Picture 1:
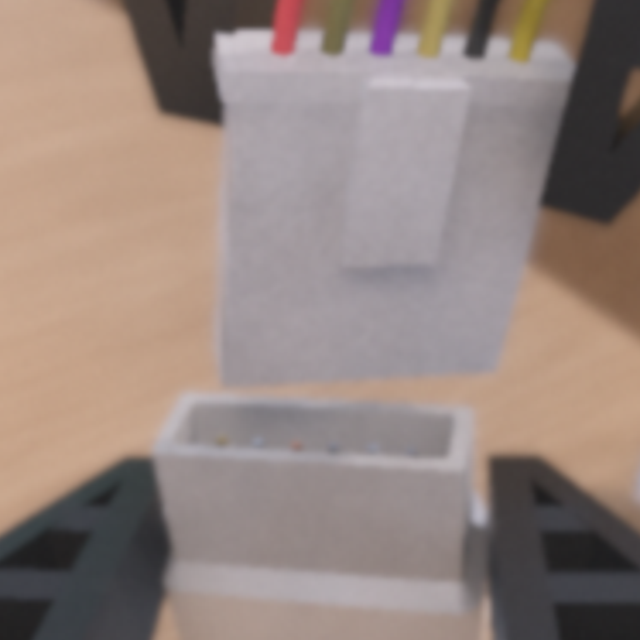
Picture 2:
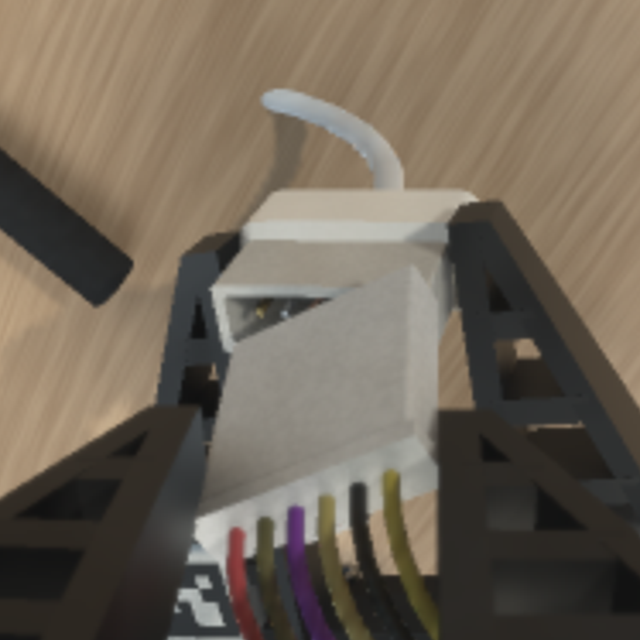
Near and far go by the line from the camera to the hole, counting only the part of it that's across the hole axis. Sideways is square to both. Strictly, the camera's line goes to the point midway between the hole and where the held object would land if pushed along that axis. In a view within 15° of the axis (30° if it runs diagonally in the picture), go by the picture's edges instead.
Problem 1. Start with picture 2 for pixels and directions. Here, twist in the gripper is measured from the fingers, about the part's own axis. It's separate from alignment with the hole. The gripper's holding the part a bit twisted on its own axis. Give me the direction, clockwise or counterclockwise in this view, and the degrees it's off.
Counterclockwise, 29°

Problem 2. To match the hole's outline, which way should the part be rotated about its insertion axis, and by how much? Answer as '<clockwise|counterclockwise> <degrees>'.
clockwise 22

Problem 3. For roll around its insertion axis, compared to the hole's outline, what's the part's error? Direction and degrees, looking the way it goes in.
Counterclockwise 22°

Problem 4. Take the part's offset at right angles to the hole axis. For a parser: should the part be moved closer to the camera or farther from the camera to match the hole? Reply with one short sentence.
It should be moved farther from the camera.

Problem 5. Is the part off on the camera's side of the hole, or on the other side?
the camera's side

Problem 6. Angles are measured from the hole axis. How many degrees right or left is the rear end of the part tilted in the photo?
13° right.

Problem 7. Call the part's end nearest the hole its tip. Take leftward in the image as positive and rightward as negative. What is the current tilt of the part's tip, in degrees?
13°

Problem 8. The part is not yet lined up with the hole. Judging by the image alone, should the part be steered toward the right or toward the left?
Toward the left

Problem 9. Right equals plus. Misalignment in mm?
1.2 mm

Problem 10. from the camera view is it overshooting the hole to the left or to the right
to the right
